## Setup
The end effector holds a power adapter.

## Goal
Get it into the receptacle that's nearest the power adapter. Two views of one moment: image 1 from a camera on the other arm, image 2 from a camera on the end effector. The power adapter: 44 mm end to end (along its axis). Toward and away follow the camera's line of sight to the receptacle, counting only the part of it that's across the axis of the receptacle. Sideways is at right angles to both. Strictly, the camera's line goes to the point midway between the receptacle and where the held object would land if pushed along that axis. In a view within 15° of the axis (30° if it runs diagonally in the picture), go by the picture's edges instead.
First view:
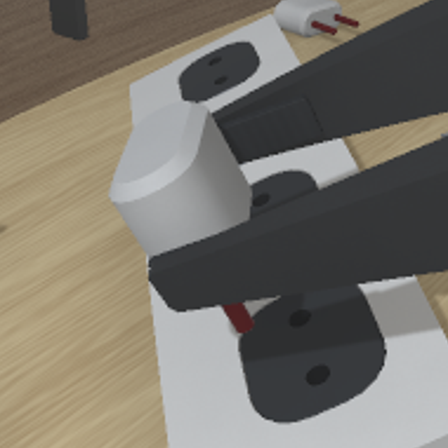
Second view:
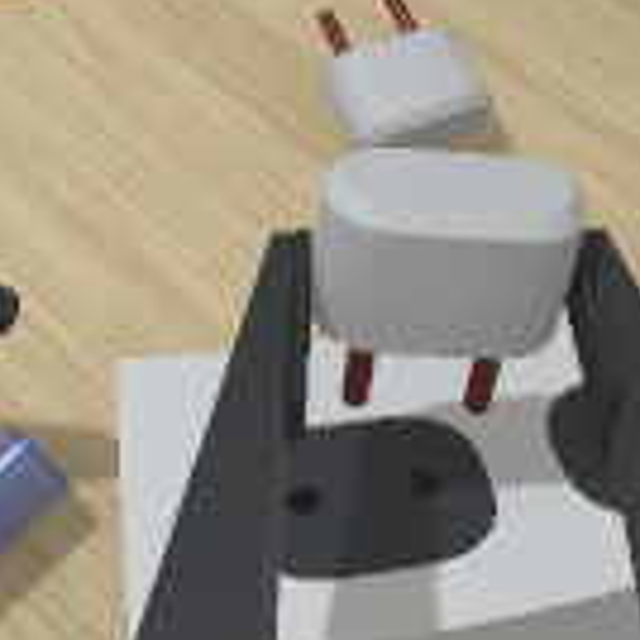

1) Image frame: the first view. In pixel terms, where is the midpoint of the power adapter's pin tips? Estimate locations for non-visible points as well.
(249, 300)

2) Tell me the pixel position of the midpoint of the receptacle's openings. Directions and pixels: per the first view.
(308, 345)

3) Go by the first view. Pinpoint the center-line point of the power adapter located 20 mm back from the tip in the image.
(208, 231)

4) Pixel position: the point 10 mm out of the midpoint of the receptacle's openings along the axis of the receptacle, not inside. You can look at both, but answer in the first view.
(291, 316)

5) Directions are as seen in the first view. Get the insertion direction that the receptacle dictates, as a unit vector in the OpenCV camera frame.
[0.41, 0.63, 0.66]

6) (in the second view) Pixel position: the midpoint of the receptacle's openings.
(364, 492)

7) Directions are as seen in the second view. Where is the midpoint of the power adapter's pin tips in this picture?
(415, 404)

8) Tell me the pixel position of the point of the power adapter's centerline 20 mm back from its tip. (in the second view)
(434, 312)

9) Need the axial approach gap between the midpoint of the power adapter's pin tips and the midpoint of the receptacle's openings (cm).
1.11

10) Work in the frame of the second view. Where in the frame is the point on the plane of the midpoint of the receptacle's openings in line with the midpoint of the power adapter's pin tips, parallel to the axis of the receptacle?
(412, 448)

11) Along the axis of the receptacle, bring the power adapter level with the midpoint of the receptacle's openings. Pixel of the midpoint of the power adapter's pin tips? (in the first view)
(269, 332)

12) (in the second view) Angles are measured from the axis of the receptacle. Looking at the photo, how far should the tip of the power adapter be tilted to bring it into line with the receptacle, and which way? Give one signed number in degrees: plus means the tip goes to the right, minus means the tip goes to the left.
6°

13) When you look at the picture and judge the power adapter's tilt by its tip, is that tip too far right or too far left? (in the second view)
The tip is too far left.

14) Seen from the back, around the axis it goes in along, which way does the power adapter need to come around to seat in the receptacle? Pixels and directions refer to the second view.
Counterclockwise

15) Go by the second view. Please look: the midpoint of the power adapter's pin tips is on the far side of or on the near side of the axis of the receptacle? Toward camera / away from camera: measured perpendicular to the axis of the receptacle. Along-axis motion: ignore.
Far side

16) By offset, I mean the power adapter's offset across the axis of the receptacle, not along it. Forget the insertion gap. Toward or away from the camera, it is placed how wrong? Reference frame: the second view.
Too far away from the camera

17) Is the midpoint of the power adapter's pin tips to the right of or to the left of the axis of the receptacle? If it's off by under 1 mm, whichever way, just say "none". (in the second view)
Right

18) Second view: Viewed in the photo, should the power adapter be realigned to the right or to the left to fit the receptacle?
Left
